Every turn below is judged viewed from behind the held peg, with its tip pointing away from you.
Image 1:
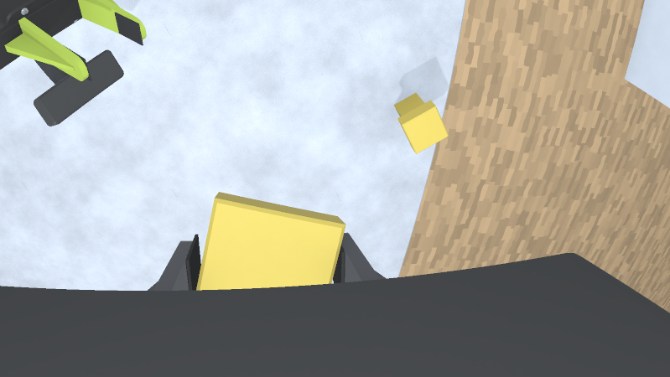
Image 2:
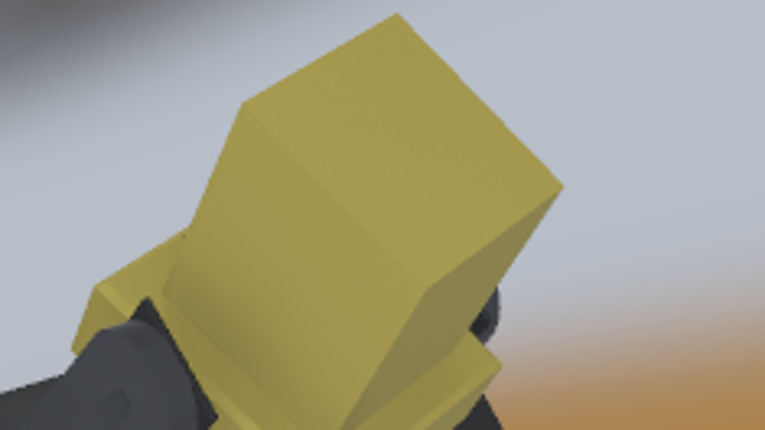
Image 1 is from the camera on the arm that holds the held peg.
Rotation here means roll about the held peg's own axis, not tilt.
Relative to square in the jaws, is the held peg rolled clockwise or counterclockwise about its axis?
Clockwise
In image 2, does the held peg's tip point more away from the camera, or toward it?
Toward
